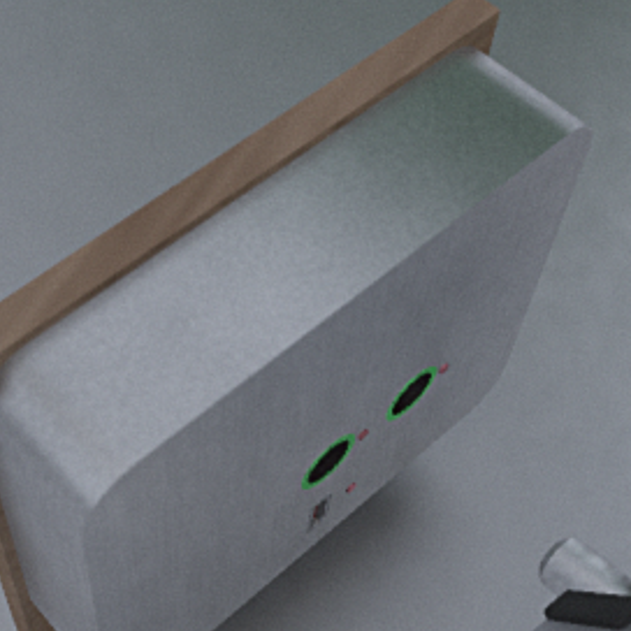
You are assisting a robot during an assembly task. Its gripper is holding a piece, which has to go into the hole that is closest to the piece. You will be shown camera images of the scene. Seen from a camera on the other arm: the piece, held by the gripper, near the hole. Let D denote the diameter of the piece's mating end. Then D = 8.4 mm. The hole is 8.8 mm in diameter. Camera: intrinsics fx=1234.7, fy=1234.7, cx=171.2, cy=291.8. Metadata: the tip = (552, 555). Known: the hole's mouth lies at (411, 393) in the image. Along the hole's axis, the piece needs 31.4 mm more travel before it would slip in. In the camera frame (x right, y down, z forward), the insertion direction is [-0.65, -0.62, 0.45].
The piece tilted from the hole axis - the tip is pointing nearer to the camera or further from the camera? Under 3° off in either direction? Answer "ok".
Further

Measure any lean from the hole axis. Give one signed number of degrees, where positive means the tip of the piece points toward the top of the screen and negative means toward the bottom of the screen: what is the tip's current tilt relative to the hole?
-4
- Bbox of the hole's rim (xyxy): [391, 372, 431, 414]
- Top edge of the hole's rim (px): (430, 372)
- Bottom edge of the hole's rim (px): (392, 414)
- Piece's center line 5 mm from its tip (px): (581, 577)
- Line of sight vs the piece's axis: 73°
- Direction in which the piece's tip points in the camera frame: [-0.62, -0.50, 0.60]
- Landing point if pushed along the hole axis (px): (394, 411)
